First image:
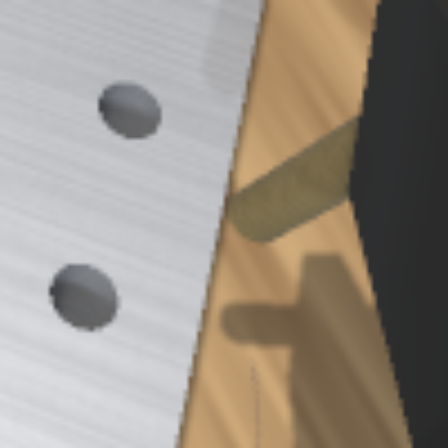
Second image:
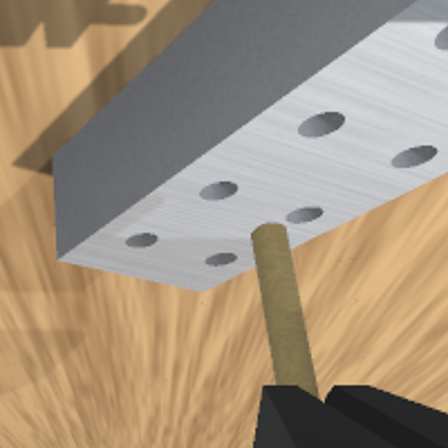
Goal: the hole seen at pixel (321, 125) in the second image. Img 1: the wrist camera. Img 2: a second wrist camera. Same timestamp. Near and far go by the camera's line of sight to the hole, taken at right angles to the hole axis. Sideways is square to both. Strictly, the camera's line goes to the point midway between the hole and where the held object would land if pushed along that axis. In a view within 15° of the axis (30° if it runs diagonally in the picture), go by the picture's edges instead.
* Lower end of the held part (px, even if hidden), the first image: (254, 216)
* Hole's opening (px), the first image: (84, 296)
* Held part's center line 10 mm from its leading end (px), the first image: (315, 180)
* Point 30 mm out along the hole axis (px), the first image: (196, 142)
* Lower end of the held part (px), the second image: (268, 230)
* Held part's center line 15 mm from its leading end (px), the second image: (286, 331)
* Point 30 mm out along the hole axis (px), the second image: (359, 333)
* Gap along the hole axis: 0.0157 m
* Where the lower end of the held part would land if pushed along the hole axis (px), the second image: (252, 127)
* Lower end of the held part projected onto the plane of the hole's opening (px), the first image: (189, 289)
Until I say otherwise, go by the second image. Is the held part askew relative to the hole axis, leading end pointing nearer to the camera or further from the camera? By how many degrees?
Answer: 8 degrees further
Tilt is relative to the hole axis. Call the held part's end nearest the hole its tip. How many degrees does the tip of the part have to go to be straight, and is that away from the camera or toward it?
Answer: 8°, toward the camera
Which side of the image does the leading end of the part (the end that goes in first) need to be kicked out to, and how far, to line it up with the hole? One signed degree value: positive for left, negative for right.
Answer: -2°
